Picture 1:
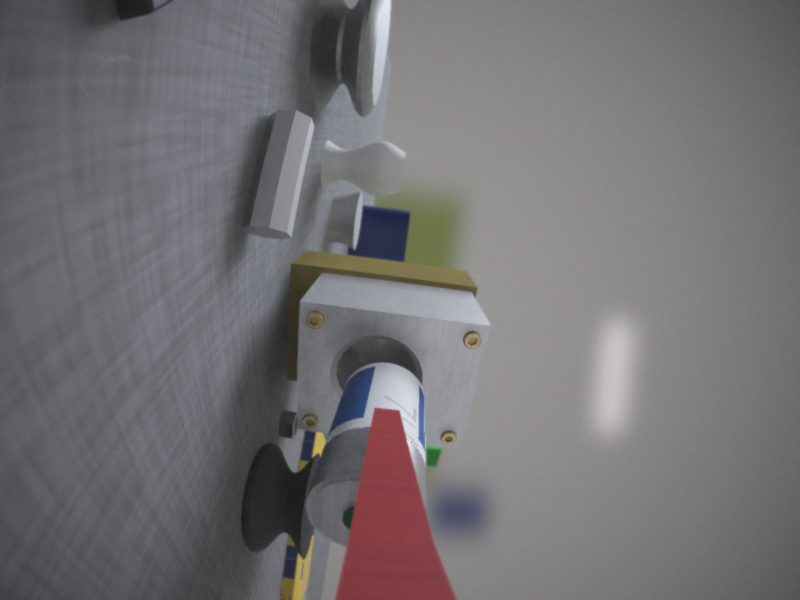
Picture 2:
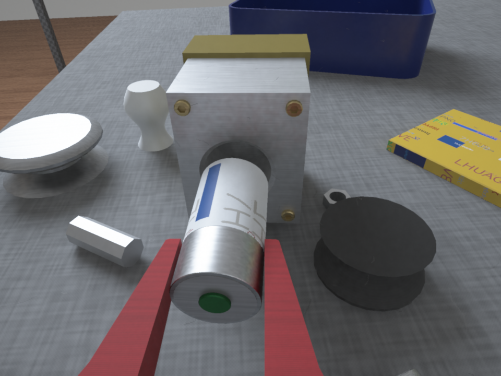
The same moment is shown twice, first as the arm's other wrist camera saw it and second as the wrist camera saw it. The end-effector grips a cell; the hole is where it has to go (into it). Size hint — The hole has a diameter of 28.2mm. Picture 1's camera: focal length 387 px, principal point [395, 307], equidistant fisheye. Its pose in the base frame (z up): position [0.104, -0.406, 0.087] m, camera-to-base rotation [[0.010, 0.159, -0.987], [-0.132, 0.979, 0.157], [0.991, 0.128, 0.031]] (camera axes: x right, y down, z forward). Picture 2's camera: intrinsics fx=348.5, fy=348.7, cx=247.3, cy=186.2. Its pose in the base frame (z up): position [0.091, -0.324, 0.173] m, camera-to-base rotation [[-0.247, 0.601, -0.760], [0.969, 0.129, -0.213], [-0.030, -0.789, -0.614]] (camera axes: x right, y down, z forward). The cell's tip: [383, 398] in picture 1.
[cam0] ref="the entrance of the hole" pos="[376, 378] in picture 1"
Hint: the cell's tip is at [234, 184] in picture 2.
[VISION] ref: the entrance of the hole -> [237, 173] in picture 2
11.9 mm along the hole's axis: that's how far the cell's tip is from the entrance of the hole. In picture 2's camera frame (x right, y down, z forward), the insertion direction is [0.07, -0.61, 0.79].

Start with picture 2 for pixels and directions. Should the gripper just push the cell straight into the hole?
Not yet. Tilt the cell's back end 3 degrees toward the camera, pivoting on its leading end. Move the cell 3.2 mm away from the camera. Then guide it straight in.
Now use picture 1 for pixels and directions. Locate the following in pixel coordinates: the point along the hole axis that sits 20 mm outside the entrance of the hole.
[372, 410]
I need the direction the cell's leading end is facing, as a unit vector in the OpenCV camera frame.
[0.06, -0.32, 0.95]
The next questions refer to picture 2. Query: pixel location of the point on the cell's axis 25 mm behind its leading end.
[226, 233]
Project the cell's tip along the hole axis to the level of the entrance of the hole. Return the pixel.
[237, 167]
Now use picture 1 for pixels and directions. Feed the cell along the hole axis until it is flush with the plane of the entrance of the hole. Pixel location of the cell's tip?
[385, 379]
